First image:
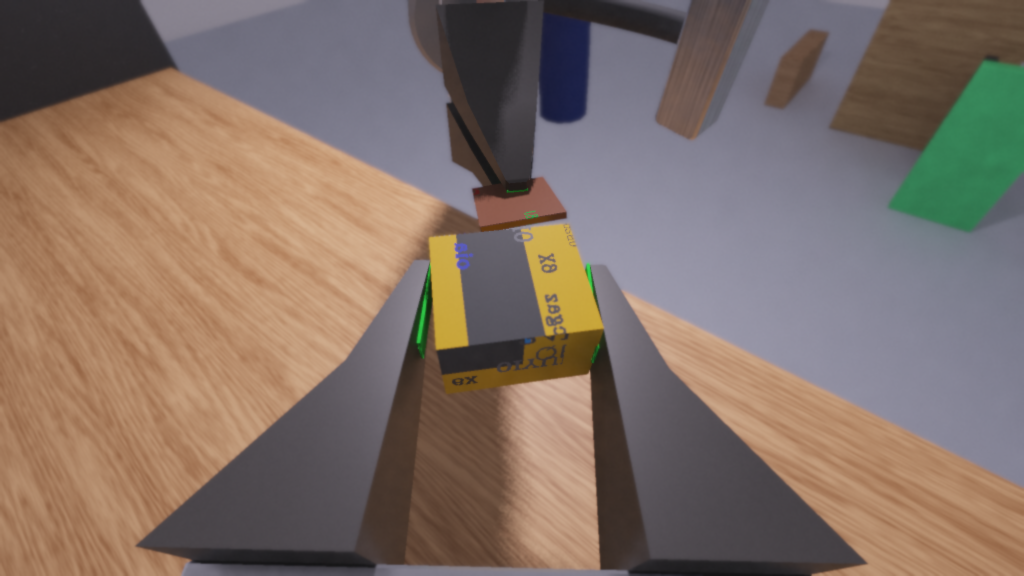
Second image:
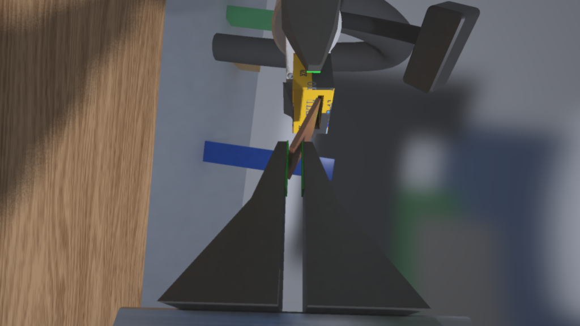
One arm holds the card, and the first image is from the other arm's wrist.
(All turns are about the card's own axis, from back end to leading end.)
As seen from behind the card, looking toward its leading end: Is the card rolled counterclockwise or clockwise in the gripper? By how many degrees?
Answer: 5° clockwise
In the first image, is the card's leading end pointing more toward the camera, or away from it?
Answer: Toward
